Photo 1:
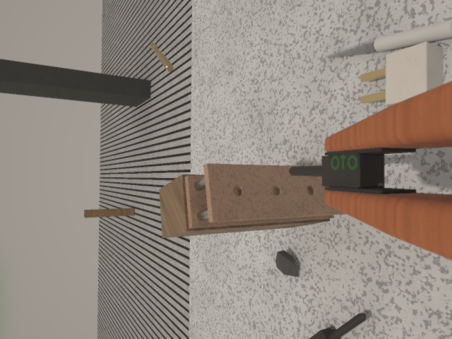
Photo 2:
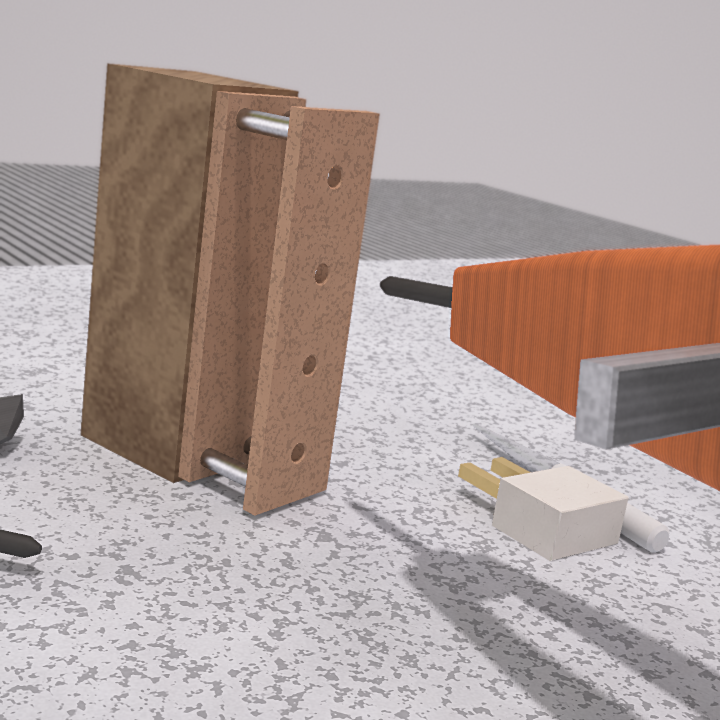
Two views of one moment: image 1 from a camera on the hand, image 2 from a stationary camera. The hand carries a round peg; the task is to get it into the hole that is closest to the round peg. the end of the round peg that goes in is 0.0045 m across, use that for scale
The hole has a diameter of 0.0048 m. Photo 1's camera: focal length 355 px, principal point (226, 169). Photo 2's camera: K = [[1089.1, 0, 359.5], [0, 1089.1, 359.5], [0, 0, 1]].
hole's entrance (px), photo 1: (276, 190)
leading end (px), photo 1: (290, 171)
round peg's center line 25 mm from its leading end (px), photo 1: (323, 171)
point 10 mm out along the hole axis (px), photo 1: (289, 186)
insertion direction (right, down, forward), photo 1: [-0.48, 0.25, 0.84]
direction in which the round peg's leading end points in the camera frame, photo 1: [-0.36, 0.01, 0.93]
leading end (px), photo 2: (382, 284)
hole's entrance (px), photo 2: (322, 273)
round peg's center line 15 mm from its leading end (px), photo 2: (425, 292)
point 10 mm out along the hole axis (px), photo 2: (356, 284)
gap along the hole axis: 12.4 mm
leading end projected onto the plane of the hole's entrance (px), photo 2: (341, 271)
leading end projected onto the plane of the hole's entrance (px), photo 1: (274, 177)

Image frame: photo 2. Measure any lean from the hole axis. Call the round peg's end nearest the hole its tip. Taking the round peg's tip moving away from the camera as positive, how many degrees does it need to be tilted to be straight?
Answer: -16.0°

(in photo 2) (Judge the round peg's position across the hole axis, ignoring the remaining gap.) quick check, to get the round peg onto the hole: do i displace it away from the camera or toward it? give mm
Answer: toward the camera, 6.6 mm

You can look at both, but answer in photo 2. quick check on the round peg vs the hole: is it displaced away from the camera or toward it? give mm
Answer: away from the camera, 6.6 mm

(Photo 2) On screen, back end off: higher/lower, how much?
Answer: Higher, 3.9°

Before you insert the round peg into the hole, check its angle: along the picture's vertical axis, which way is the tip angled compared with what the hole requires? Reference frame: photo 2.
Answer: Down
